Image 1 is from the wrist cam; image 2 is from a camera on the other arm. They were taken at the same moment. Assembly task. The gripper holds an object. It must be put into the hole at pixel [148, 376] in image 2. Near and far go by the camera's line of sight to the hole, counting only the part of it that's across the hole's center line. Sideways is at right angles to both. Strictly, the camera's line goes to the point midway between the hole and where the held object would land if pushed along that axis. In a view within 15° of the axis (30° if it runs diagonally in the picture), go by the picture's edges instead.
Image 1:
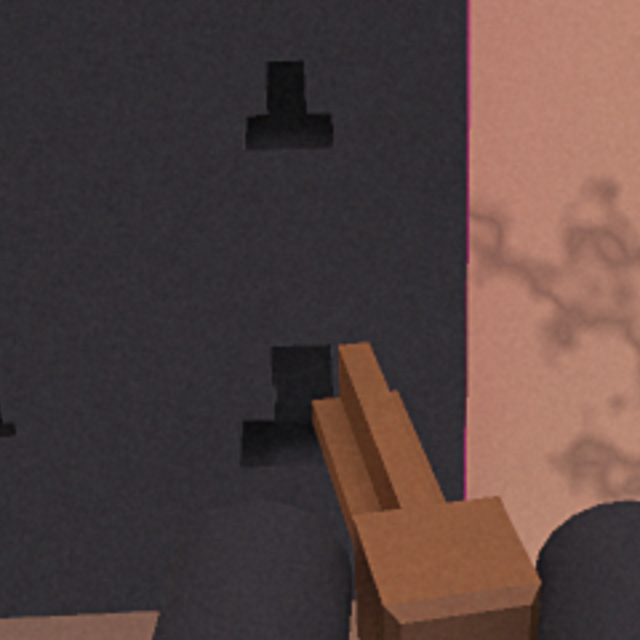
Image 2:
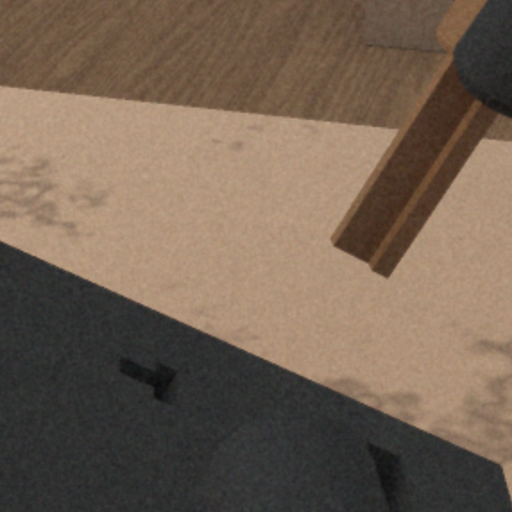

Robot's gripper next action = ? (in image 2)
Tilt the object's tail end 9 degrees to the near side, pivoting on its leading end. Move the object 14.2 mm left and 10.5 mm to the near side. Then guide it straight in.
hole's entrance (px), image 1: [286, 106]
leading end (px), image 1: [354, 382]
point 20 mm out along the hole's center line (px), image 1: [285, 178]
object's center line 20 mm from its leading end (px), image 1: [401, 502]
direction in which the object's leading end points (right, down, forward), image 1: [-0.23, -0.55, 0.80]
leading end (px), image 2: [357, 254]
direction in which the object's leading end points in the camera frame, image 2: [-0.45, 0.78, 0.43]
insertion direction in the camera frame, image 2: [-0.42, 0.71, 0.56]
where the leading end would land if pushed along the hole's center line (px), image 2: [254, 401]
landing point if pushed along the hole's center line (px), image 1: [345, 260]
